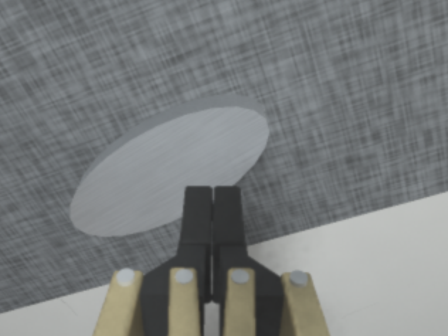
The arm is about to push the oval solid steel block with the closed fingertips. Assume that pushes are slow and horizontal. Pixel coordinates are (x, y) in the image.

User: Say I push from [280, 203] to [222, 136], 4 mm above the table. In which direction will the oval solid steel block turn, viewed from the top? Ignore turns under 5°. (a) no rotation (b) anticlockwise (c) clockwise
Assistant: b
